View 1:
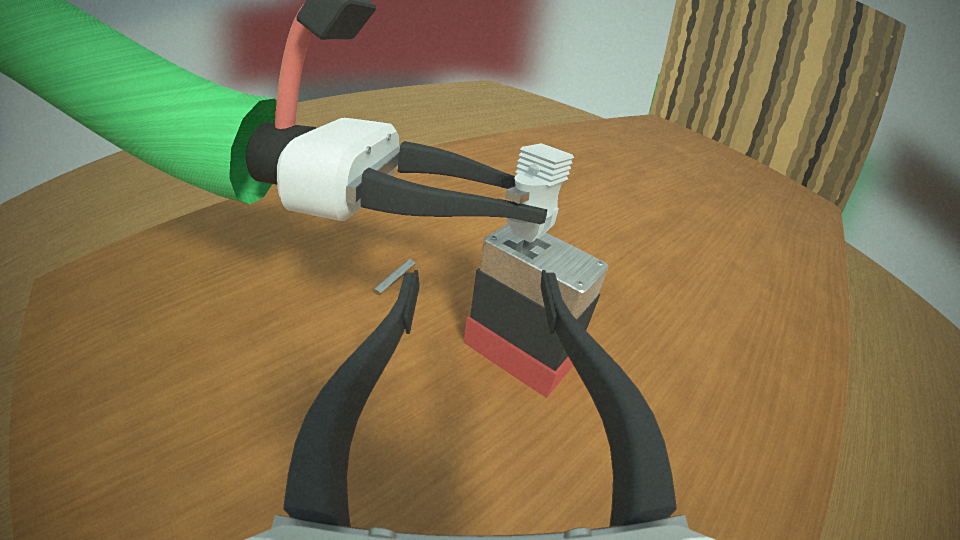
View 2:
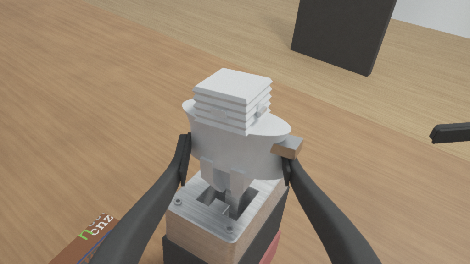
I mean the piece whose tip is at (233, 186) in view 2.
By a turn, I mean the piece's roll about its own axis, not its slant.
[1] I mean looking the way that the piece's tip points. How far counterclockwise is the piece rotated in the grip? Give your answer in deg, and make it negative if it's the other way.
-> -29
